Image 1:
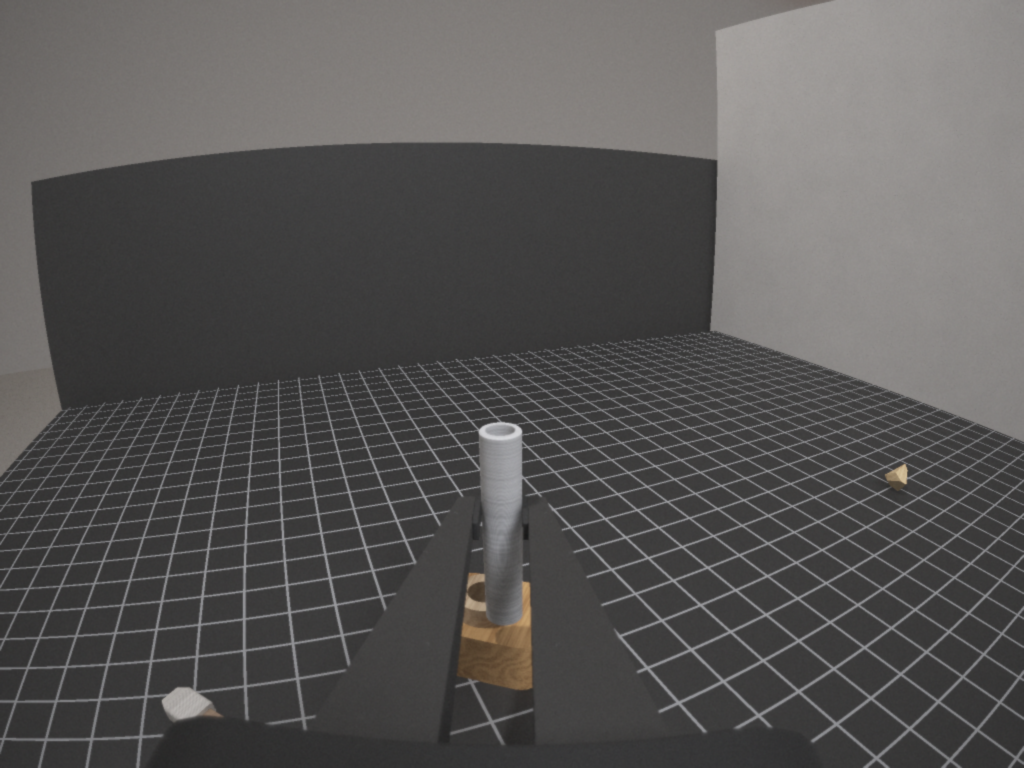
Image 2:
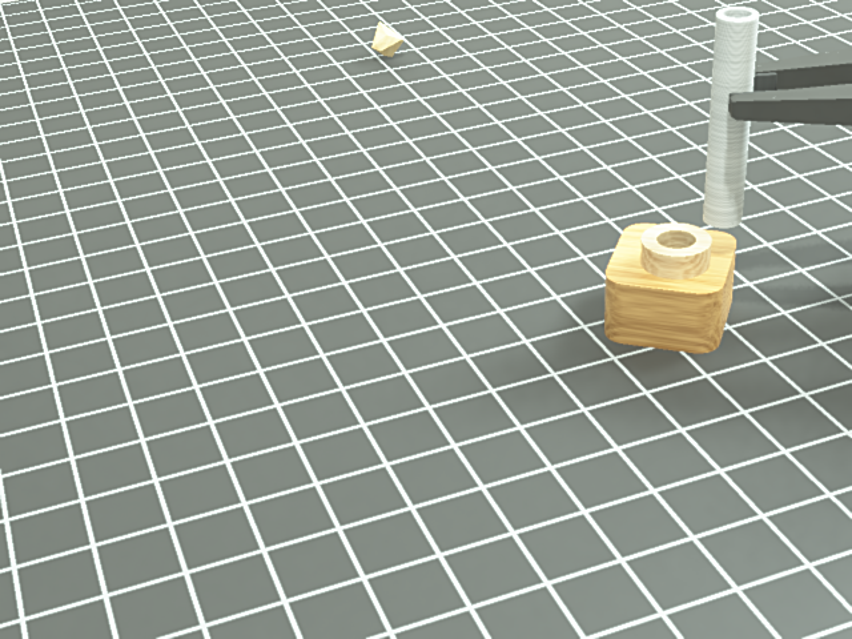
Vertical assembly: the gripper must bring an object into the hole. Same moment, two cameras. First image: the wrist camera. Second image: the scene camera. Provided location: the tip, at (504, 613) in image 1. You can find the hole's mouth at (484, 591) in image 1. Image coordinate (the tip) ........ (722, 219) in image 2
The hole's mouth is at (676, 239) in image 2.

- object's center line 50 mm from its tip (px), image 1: (501, 508)
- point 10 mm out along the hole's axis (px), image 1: (483, 573)
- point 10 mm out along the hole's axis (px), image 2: (677, 215)
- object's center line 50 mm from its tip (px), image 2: (731, 95)
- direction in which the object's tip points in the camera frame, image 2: [0.06, 0.85, 0.53]
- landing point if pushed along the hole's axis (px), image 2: (721, 226)
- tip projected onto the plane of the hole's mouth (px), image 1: (504, 619)
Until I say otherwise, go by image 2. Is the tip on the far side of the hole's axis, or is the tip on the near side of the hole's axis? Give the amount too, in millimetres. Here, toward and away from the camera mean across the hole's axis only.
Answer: far side, 12.0 mm
